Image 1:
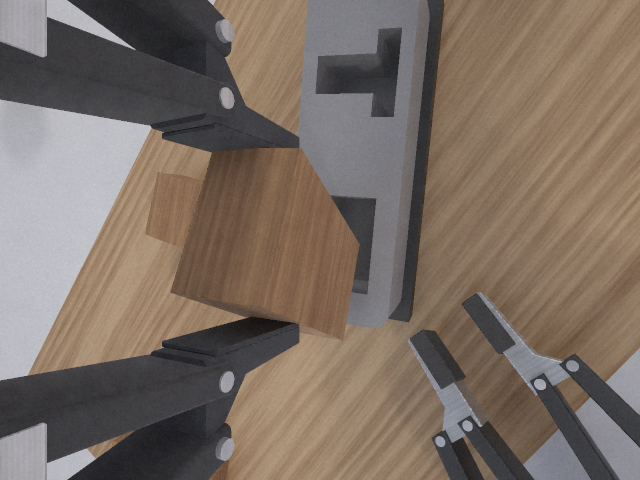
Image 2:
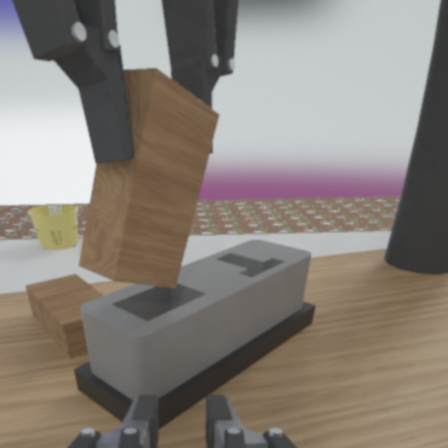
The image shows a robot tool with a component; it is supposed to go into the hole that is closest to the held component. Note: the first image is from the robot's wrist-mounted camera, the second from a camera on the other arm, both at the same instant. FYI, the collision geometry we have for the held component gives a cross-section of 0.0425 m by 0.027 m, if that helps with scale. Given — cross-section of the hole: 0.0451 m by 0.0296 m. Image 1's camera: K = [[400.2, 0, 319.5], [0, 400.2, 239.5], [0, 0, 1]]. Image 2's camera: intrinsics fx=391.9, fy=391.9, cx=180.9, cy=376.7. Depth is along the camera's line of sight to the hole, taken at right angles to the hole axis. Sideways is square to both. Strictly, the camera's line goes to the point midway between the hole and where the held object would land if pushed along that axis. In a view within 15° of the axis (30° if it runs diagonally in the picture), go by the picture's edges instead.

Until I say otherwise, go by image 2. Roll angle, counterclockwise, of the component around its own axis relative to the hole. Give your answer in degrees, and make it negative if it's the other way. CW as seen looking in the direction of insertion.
1
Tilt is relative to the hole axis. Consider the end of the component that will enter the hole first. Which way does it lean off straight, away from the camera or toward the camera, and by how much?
Toward the camera, 14°
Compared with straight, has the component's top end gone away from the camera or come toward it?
Away
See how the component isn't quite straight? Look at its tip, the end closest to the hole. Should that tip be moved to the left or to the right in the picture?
Right
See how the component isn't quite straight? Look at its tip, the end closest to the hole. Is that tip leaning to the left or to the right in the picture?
Left
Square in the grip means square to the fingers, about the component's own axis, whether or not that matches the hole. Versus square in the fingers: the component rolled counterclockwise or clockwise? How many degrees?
Clockwise, 6°
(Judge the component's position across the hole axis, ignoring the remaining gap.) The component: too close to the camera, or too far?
Too close
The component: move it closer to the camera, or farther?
Farther
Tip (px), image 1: (322, 286)
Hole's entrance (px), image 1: (341, 243)
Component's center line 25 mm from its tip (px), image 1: (304, 272)
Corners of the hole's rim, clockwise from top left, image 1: (316, 193), (376, 198), (367, 294), (308, 285)
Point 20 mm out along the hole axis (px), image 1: (327, 246)
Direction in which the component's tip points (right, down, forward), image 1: [0.28, 0.32, 0.91]
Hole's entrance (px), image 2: (160, 298)
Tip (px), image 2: (129, 278)
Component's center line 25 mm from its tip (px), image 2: (140, 226)
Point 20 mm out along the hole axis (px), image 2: (158, 263)
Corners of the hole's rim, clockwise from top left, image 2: (111, 304), (170, 280), (207, 293), (147, 321)
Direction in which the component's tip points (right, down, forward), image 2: [-0.25, 0.91, 0.33]
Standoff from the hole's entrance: 16.8 mm
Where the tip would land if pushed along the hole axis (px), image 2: (132, 308)
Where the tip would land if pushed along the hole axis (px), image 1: (333, 280)
